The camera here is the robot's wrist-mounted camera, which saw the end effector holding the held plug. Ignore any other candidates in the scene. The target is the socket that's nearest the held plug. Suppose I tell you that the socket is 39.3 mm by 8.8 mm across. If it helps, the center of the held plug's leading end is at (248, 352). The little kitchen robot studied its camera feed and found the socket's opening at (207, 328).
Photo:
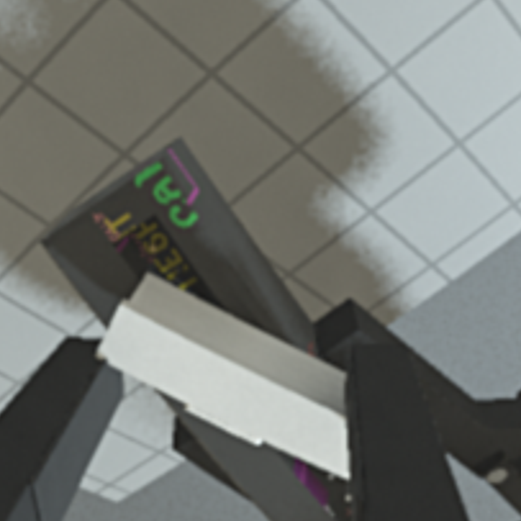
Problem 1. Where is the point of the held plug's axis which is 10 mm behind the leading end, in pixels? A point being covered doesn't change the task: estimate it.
(242, 381)
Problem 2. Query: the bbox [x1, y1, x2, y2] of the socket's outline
[111, 214, 299, 427]
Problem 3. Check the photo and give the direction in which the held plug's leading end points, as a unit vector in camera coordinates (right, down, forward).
[0.01, -0.23, 0.97]
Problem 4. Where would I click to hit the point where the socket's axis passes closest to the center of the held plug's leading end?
(206, 332)
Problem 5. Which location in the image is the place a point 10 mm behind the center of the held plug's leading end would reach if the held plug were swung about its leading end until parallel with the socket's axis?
(240, 386)
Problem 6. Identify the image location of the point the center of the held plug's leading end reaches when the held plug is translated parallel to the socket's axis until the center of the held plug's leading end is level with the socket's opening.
(249, 347)
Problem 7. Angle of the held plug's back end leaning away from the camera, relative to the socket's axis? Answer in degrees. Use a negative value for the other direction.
-5
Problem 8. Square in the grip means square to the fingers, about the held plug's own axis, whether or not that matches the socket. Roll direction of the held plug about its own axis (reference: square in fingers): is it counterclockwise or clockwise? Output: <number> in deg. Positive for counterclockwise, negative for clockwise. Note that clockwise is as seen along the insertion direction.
-28
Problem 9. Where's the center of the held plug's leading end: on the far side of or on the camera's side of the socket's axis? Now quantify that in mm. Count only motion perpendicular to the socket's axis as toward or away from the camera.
1 mm to the far side
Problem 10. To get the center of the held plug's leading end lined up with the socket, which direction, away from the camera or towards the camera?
Towards
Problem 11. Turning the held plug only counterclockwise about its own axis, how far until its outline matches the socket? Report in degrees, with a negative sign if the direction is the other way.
-28
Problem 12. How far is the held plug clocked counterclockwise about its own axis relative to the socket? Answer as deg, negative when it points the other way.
28
